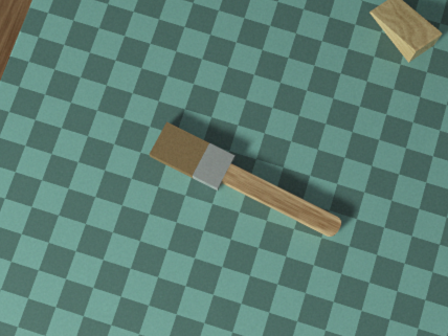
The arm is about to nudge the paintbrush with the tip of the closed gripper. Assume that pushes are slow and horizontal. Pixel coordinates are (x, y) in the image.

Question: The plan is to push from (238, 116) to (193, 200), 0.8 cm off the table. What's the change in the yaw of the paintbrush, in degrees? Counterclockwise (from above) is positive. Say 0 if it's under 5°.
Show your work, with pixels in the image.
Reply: In the image, it goes mostly down.
The center of mass is at (234, 177).
The push's line passes left of the center of mass.
Pushing down, left of the center of mass, turns it counterclockwise.
Answer: 33
